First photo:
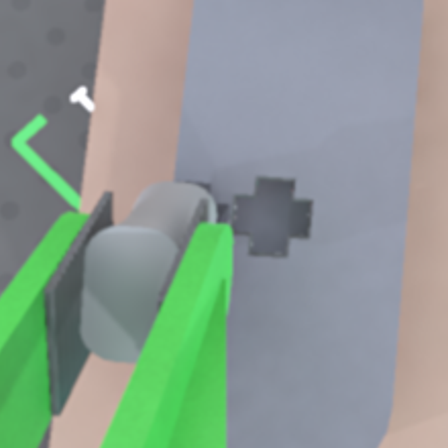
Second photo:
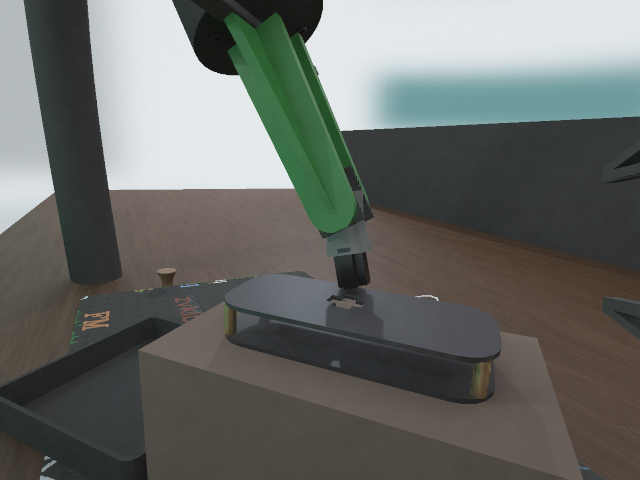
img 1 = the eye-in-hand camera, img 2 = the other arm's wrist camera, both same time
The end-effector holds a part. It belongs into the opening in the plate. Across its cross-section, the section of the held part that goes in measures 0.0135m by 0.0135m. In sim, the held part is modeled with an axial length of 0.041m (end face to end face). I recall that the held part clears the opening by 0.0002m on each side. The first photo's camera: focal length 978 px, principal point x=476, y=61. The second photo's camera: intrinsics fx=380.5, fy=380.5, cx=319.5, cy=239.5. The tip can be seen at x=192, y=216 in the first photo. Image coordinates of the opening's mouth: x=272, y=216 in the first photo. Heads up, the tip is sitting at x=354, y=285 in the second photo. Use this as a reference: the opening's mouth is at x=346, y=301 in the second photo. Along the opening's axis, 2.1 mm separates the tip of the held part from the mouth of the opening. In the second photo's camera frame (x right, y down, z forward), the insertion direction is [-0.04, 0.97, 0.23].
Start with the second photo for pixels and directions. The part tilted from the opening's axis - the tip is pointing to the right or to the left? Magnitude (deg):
13° right
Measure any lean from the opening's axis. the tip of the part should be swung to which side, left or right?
left
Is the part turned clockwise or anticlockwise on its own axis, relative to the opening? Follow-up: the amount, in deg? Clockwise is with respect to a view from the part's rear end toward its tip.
0°
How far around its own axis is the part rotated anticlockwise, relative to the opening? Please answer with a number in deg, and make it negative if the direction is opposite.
0
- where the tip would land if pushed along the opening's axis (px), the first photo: x=193, y=216
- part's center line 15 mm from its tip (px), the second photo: x=349, y=252
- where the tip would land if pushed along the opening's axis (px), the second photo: x=354, y=289
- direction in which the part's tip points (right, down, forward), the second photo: [0.17, 0.99, 0.04]
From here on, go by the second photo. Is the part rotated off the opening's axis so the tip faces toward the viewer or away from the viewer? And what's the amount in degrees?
10° toward
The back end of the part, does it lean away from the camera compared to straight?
Yes
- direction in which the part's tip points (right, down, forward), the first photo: [-0.07, -0.12, 0.99]
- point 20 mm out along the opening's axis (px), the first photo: x=270, y=219
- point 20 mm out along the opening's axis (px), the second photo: x=349, y=254
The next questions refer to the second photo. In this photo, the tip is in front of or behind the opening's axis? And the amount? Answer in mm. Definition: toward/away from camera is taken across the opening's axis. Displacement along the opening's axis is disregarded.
14.1 mm behind
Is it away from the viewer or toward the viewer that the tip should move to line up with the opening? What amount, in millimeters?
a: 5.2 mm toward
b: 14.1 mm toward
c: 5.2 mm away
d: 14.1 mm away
b
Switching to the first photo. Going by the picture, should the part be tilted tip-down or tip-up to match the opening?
tip-down
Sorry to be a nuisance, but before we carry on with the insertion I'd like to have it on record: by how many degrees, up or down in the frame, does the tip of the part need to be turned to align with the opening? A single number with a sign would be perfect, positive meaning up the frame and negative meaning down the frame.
-15°
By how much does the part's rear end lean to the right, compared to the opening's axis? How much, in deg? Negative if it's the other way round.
-7
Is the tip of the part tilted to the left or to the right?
The tip is tilted to the right.
